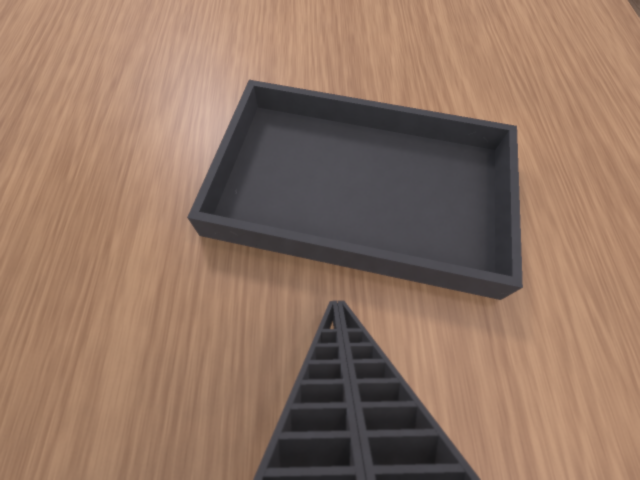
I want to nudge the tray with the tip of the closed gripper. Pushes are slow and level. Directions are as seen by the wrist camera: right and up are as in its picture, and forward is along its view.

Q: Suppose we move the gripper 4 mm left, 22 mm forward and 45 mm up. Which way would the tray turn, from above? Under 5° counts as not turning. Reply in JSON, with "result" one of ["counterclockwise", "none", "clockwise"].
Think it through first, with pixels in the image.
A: The push goes from (337, 309) to (326, 205).
In the image, it goes mostly up.
The center of mass is at (361, 183). Projected to the push's height, it's at (363, 176).
The push's line passes left of the center of mass.
Pushing up, left of the center of mass, turns it clockwise.
Answer: {"result": "clockwise"}
